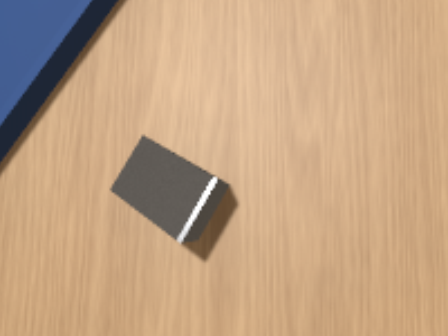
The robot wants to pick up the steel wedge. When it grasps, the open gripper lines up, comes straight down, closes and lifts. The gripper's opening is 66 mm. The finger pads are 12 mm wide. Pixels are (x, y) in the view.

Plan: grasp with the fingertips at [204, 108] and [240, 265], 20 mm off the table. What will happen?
It slips out as the fingers close.
